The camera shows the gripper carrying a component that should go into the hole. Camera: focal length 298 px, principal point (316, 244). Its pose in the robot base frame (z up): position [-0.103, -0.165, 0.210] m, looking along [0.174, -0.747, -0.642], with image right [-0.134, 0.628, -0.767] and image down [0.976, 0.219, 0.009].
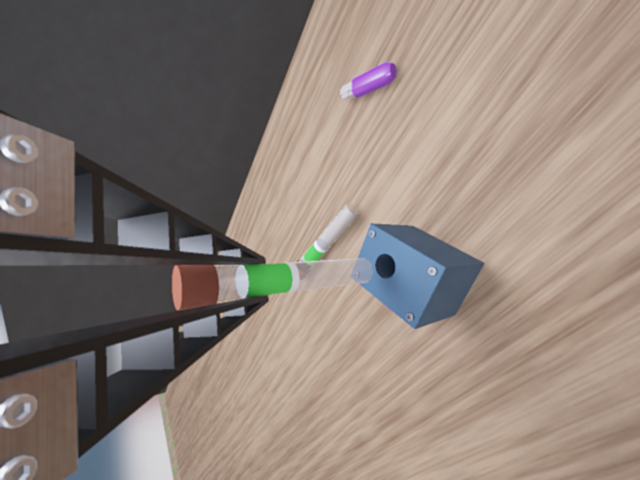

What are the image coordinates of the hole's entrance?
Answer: (385, 266)
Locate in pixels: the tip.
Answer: (365, 270)
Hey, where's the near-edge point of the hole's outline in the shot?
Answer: (395, 265)
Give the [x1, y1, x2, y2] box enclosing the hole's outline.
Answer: [375, 253, 395, 278]
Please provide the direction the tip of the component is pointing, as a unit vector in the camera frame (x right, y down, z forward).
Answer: [0.81, -0.01, 0.59]
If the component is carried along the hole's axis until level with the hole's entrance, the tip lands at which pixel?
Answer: (380, 268)
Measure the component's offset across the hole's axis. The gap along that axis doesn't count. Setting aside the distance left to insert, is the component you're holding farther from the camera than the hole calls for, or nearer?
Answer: Farther
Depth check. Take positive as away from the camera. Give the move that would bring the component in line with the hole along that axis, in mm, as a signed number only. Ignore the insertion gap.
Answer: -4
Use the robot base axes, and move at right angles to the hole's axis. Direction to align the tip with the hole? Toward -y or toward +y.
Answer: +y
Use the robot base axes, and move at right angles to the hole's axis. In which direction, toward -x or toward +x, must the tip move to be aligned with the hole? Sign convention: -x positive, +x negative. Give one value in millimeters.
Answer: 3
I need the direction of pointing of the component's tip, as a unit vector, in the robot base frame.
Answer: [-0.02, 0.06, -1.00]
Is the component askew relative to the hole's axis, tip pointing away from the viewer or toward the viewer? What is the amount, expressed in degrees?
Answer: 4 degrees toward
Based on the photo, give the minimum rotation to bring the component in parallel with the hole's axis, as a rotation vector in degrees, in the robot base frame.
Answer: [-4, -1, 0]
